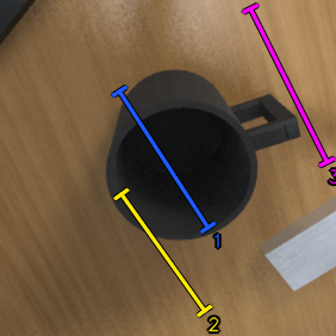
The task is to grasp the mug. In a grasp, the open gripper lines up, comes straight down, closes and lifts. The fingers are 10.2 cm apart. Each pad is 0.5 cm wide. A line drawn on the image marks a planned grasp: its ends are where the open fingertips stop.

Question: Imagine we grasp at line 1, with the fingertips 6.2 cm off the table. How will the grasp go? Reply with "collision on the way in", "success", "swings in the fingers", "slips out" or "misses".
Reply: success
